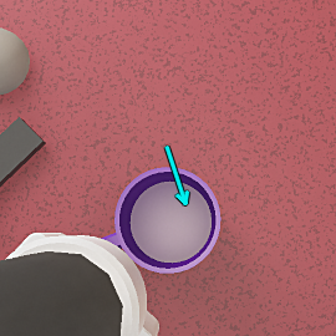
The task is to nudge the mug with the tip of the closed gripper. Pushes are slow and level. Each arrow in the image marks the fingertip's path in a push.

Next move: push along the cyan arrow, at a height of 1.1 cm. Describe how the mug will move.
It slides, and turns clockwise by about 40° (seen from above).
